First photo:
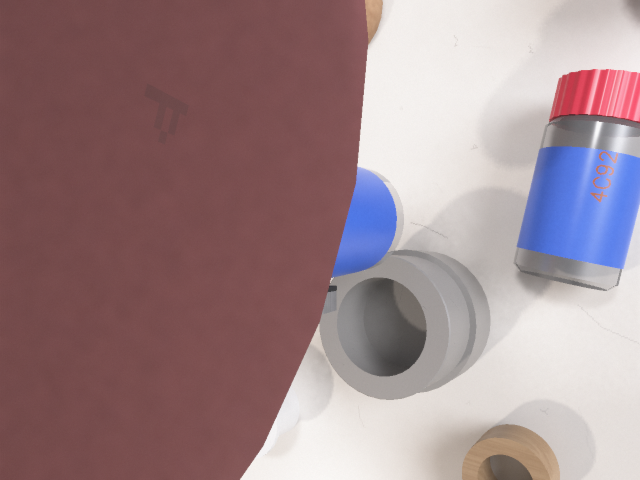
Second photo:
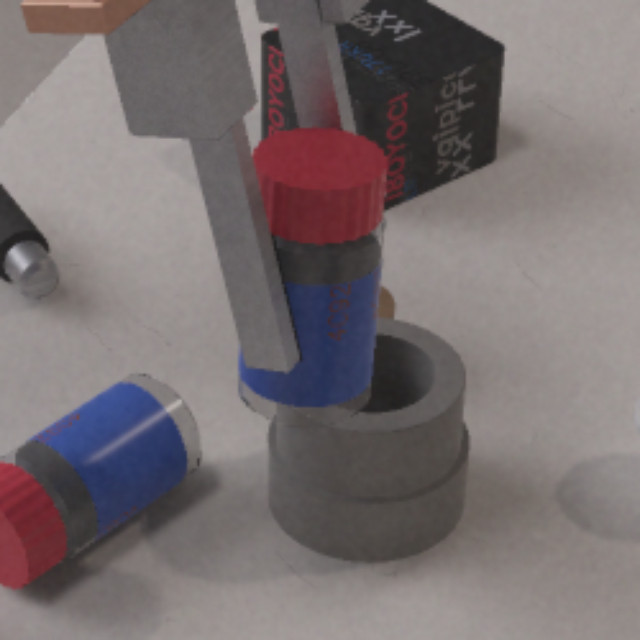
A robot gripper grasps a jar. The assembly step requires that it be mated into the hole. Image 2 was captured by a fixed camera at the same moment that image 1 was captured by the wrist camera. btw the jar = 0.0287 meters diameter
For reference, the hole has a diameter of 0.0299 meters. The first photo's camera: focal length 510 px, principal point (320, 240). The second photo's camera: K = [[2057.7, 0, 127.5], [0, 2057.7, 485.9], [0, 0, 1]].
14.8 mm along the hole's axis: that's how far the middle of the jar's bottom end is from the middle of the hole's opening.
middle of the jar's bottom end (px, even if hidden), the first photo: (359, 219)
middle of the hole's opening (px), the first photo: (379, 326)
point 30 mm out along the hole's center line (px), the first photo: (328, 338)
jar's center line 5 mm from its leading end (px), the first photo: (350, 219)
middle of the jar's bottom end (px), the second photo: (303, 396)
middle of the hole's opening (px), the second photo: (370, 372)
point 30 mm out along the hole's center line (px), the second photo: (375, 265)
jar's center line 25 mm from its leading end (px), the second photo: (310, 297)
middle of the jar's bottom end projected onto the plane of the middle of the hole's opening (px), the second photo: (302, 448)
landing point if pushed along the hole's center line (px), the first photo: (381, 222)
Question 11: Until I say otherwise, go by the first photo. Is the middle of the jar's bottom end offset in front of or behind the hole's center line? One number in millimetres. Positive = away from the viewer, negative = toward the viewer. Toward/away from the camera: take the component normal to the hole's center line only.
-2
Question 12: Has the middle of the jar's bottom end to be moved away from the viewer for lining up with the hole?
yes
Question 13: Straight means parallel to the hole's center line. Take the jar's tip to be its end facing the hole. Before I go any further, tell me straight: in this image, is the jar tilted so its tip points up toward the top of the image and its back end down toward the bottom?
Yes
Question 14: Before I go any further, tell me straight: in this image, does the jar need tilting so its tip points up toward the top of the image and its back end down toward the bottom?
No
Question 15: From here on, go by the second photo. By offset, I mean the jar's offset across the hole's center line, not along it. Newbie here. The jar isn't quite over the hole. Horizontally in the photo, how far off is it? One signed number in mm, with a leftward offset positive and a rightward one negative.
+15 mm
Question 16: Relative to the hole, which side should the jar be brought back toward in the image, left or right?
Right
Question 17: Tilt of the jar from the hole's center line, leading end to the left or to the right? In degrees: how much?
3° left
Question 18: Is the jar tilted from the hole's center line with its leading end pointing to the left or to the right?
left
